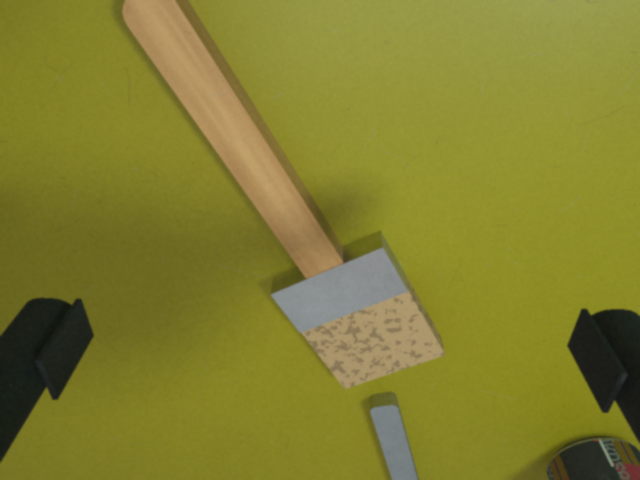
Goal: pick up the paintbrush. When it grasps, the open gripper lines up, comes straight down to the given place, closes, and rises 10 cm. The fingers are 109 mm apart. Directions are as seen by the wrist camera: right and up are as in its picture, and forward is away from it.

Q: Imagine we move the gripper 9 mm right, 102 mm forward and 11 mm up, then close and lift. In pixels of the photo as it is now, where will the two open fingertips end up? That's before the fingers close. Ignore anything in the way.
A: [219, 255] and [472, 260]

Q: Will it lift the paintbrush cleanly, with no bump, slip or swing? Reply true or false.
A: true

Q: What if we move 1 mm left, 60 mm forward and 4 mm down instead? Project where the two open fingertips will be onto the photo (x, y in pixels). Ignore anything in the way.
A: [165, 302] and [481, 308]

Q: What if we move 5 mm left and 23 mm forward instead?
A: [106, 304] and [510, 312]

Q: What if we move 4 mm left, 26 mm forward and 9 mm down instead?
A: [116, 335] and [510, 343]
